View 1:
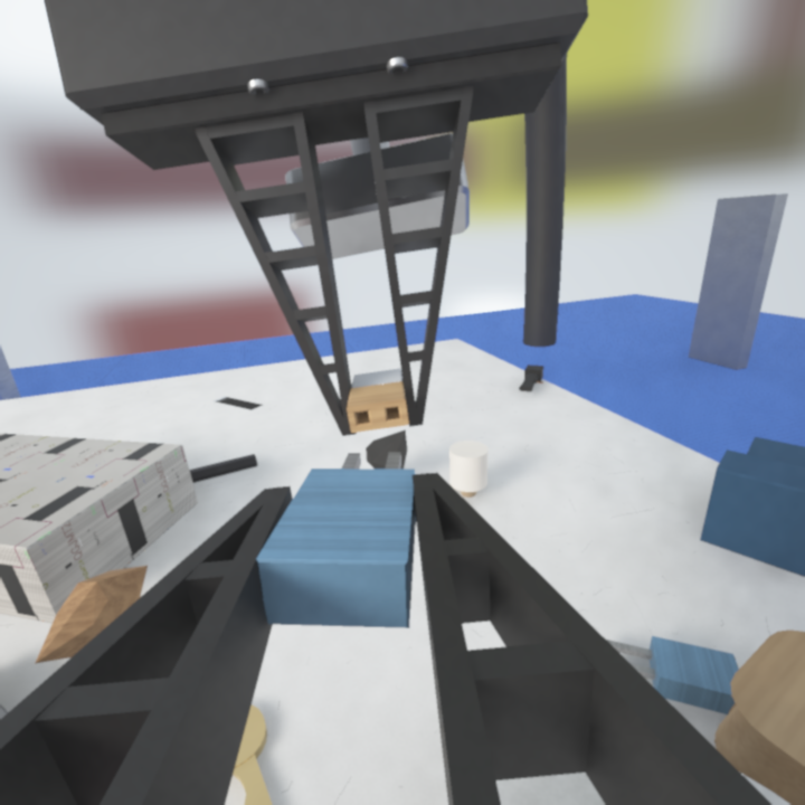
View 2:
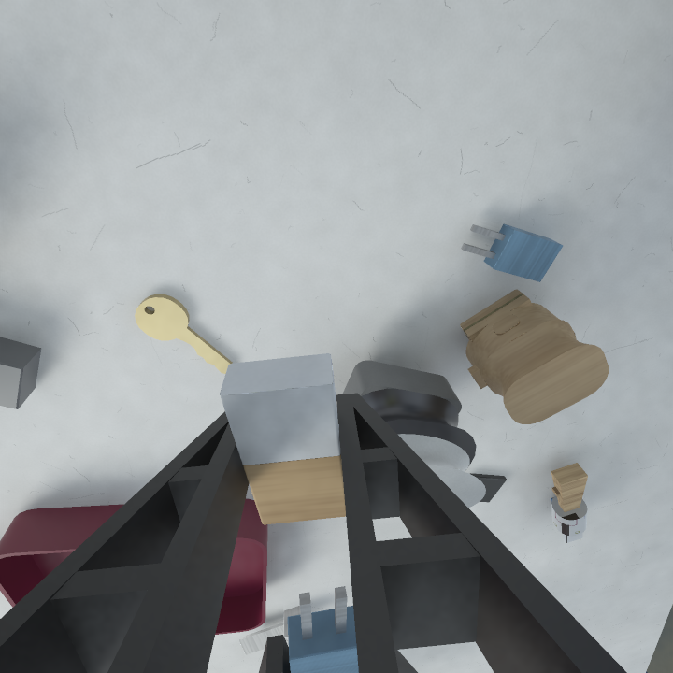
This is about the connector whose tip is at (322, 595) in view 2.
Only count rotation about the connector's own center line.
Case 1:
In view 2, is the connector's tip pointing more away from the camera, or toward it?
toward
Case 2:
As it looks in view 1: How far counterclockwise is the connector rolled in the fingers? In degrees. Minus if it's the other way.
-4
